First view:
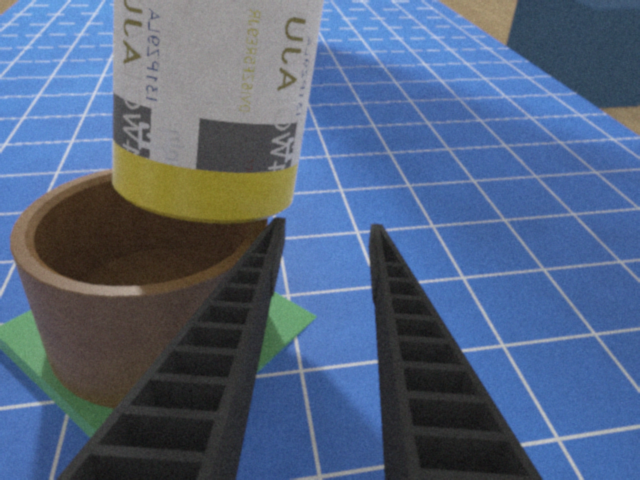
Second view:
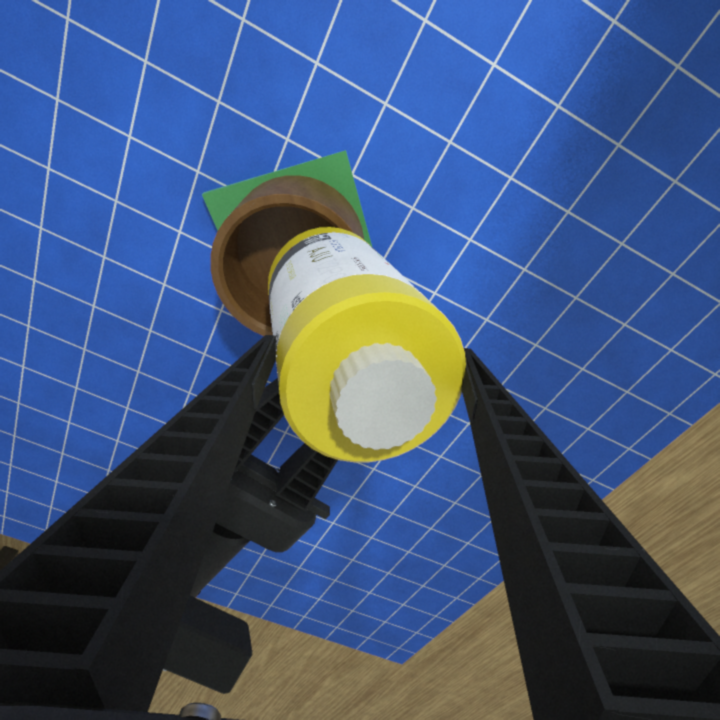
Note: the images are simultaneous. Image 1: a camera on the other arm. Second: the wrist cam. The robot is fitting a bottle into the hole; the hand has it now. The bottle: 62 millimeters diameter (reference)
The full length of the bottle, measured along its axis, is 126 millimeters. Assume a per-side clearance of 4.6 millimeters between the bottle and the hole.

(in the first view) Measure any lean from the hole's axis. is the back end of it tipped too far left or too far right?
right

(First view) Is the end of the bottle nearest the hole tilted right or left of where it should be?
left

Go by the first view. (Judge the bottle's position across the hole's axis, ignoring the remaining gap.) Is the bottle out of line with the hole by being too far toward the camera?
No

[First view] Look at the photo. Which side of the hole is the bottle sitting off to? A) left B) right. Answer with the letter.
B

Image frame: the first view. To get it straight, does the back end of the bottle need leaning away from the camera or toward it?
Toward the camera

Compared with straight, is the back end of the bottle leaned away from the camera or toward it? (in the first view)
Away from the camera

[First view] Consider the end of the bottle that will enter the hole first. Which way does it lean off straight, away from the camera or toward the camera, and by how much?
Toward the camera, 9°
